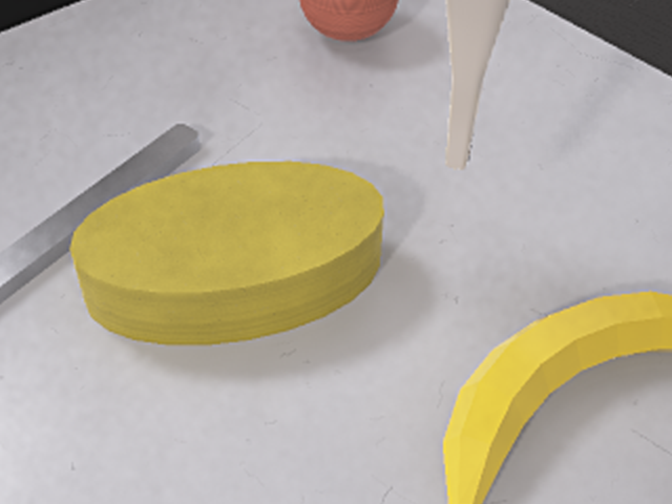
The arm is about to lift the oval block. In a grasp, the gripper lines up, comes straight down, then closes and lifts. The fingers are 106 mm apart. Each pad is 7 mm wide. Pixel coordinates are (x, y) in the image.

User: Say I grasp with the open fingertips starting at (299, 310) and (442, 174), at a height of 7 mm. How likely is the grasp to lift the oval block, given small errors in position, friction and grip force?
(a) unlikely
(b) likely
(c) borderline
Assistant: a
